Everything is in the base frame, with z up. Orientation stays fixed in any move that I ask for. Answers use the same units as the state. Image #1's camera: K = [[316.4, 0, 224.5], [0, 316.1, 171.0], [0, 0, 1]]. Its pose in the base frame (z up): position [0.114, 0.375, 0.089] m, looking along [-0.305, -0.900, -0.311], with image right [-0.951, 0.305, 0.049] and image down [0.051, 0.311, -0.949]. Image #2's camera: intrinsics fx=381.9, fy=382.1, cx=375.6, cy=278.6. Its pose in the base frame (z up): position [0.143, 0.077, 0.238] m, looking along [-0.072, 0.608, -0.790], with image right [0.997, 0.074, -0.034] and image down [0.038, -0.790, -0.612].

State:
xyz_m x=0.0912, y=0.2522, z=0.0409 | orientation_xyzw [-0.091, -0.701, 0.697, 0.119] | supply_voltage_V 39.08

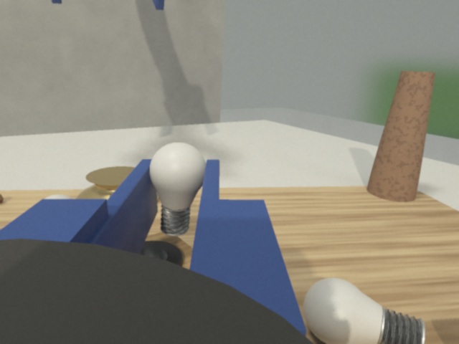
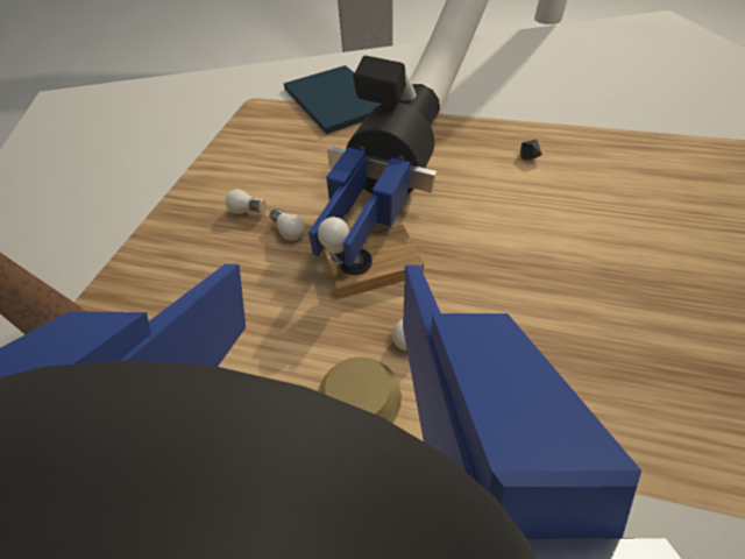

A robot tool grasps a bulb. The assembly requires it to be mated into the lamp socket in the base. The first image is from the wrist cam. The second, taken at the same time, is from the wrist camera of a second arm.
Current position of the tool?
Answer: x=0.0912, y=0.2522, z=0.0409
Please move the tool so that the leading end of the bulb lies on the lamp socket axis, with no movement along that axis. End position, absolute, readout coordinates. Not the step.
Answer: x=0.1018, y=0.2577, z=0.0409
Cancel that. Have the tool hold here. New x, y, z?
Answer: x=0.0912, y=0.2522, z=0.0409
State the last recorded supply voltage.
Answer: 39.08 V
